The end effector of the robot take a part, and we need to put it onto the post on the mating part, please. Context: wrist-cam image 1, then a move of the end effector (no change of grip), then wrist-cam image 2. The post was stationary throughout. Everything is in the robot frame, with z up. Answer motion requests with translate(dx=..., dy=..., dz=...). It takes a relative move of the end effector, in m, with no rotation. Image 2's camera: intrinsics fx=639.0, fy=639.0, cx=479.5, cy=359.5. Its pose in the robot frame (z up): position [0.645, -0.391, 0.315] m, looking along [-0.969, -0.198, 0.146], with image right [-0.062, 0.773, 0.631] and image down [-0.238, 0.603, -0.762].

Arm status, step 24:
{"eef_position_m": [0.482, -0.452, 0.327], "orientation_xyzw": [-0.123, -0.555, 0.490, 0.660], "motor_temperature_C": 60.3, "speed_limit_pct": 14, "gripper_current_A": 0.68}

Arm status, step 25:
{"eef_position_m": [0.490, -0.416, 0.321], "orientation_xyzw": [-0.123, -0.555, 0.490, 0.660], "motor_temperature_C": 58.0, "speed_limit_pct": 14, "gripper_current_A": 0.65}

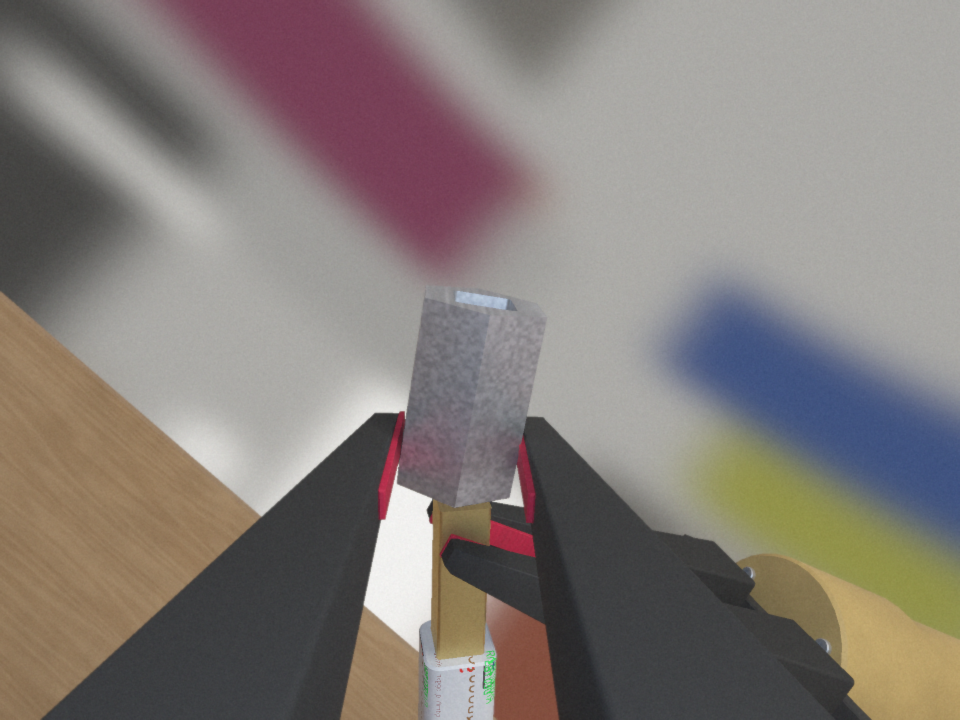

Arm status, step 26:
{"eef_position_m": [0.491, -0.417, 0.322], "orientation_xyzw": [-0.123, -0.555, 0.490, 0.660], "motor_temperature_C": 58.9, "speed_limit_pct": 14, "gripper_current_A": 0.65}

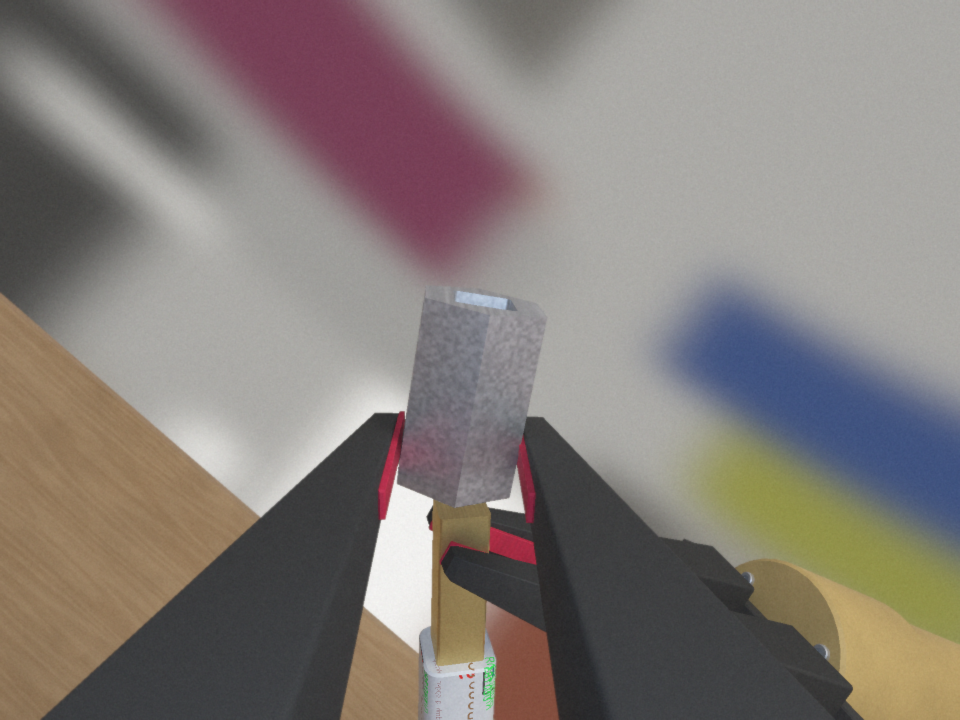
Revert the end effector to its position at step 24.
translate(dx=-0.009, dy=-0.035, dz=0.005)
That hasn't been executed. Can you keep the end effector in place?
translate(dx=0.000, dy=0.000, dz=0.000)
